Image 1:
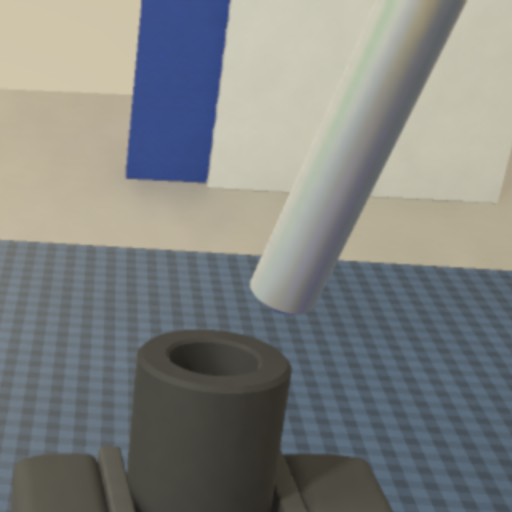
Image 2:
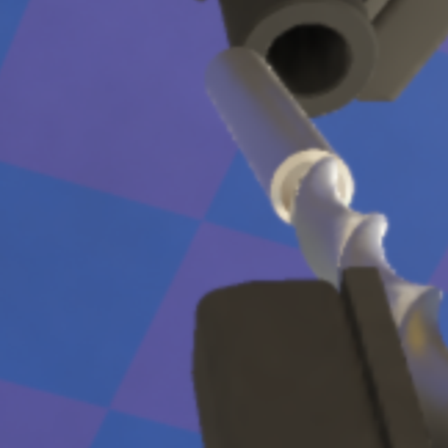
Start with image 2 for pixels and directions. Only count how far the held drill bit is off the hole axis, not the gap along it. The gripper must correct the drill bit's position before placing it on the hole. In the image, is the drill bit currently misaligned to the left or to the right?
To the left
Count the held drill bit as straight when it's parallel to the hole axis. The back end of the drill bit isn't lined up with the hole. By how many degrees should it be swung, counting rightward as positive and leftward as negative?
-6°
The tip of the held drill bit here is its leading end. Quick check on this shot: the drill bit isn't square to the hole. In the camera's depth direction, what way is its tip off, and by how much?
Away from the camera, 18°
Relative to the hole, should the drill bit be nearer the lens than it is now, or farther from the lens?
Farther
